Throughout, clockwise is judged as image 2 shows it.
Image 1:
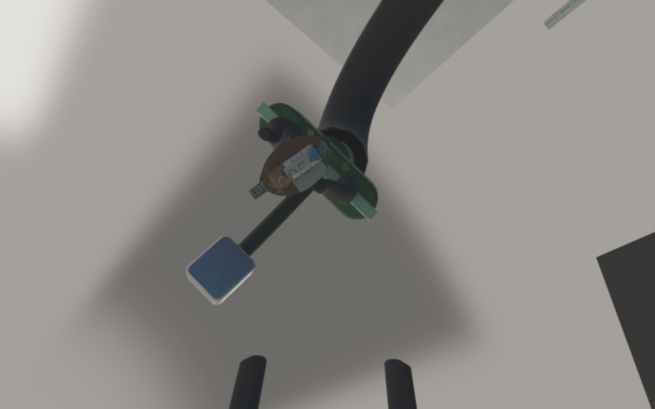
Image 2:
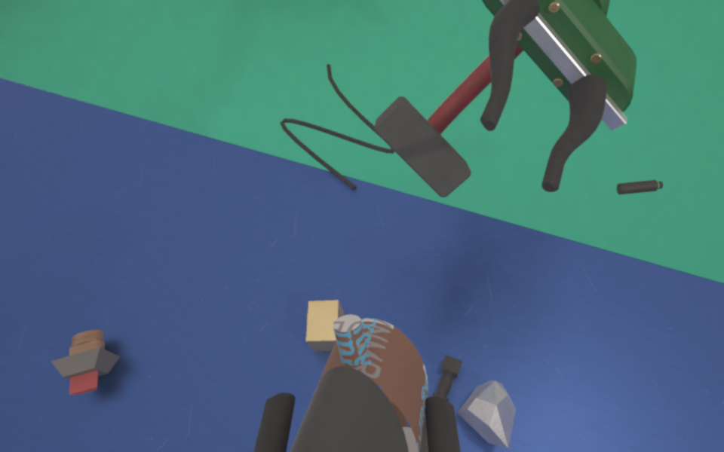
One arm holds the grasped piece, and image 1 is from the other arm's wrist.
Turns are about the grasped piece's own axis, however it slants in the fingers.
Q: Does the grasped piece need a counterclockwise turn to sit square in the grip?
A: No
